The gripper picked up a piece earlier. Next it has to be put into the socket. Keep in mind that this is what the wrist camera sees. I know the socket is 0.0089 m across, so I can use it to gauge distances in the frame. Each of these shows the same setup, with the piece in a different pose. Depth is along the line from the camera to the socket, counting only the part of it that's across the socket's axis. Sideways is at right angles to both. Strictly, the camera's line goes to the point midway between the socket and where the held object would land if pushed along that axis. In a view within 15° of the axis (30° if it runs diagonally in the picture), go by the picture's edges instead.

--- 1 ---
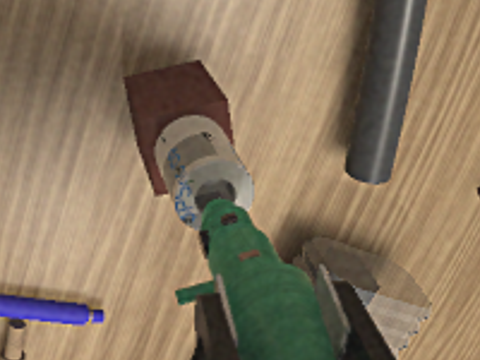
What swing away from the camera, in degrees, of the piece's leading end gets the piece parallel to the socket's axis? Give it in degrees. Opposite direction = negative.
2
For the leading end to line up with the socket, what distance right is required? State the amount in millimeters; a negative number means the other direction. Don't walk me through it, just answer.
0.8
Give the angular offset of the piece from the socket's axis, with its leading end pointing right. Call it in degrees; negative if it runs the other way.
0
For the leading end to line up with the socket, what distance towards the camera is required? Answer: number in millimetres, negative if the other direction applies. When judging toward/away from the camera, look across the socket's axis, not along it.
1.8
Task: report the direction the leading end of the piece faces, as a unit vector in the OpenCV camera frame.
[-0.15, -0.51, 0.85]

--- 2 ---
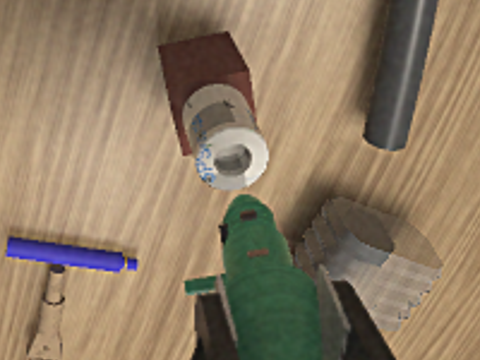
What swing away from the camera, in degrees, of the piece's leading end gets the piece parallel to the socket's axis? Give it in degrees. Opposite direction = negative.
-2
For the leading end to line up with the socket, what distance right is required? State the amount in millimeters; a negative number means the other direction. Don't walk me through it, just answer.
1.1
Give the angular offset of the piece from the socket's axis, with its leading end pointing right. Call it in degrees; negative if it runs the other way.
4
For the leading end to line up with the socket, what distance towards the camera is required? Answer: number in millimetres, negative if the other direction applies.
-1.3
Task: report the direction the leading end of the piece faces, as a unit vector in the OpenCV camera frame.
[0.01, -0.54, 0.84]

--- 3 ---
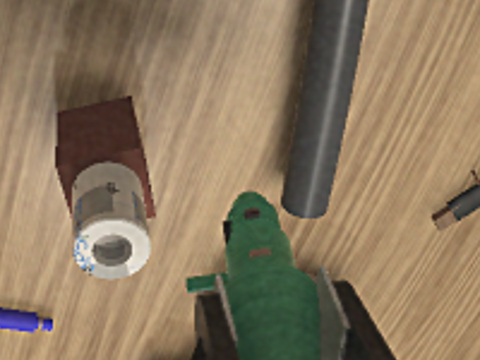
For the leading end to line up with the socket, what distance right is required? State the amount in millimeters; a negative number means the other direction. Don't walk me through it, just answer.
-30.5
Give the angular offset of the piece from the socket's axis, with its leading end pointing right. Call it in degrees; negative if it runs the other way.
6
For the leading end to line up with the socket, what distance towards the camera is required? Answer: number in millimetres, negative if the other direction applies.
-8.4
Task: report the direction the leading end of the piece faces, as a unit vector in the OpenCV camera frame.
[0.04, -0.56, 0.83]

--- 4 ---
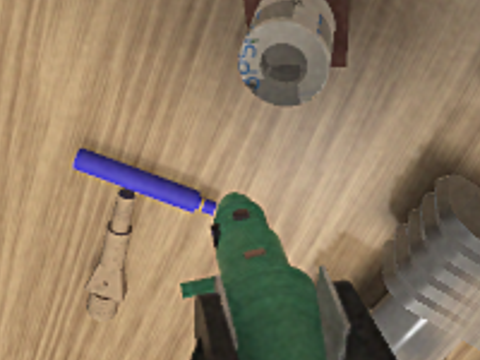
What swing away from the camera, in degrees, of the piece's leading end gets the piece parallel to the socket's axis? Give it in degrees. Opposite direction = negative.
-3
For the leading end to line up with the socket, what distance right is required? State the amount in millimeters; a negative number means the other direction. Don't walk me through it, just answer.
1.9
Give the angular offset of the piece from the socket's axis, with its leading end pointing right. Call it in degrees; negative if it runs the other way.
-21
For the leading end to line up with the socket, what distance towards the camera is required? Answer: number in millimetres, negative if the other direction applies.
32.0
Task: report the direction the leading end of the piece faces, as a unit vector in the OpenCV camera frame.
[-0.06, -0.55, 0.84]

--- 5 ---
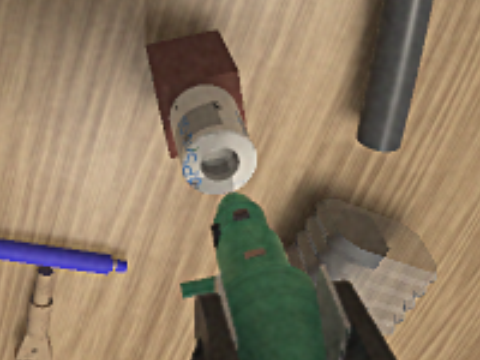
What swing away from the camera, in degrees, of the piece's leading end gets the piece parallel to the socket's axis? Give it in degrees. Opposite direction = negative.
0
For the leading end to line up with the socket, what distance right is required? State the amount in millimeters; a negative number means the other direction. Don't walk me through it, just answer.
0.0
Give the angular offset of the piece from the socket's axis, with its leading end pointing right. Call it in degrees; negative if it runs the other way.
0
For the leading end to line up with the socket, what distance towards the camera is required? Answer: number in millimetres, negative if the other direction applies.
0.0
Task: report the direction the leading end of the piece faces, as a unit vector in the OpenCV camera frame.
[-0.06, -0.55, 0.84]

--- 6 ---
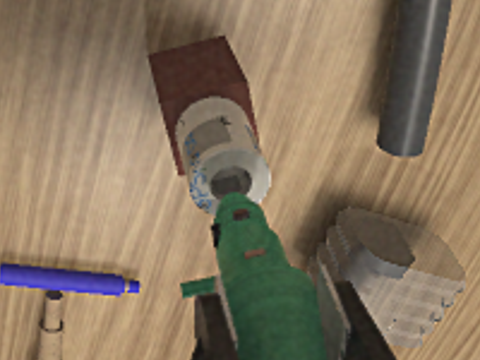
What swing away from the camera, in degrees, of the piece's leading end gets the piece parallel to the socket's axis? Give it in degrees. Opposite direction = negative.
0
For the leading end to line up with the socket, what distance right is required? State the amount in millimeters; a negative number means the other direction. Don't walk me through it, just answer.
0.8
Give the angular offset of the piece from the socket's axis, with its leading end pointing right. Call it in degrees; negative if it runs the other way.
0
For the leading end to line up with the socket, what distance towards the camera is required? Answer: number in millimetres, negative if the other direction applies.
3.0
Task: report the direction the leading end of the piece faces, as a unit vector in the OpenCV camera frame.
[-0.06, -0.55, 0.84]

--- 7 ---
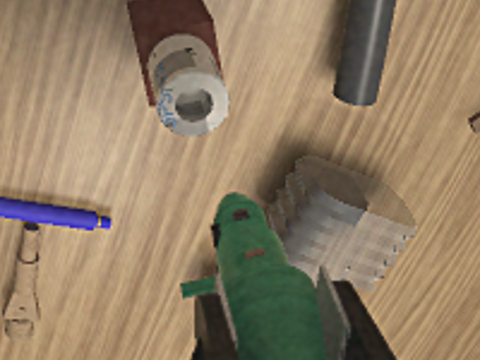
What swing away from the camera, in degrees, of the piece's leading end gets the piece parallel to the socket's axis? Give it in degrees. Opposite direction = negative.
0
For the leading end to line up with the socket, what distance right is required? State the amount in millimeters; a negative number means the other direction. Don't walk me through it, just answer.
-1.3
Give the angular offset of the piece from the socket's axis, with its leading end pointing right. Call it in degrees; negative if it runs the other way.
0
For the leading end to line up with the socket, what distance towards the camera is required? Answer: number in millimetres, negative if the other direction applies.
9.0
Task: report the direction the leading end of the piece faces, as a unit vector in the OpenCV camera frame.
[-0.06, -0.55, 0.84]

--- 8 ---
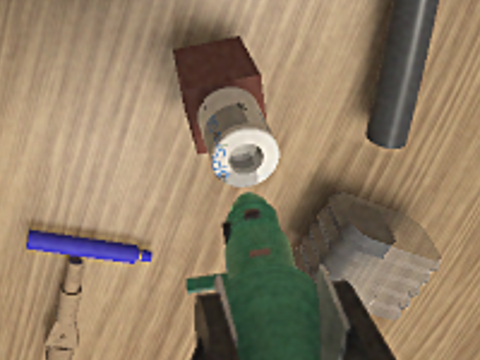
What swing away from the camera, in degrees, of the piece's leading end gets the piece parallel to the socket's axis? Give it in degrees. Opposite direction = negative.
-2
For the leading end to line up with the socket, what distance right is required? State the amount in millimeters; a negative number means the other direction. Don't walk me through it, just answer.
3.0
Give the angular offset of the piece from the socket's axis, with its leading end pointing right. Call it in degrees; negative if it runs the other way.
5
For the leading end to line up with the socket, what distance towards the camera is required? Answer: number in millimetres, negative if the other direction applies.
-9.6
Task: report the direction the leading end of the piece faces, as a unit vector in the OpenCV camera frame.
[0.04, -0.55, 0.84]
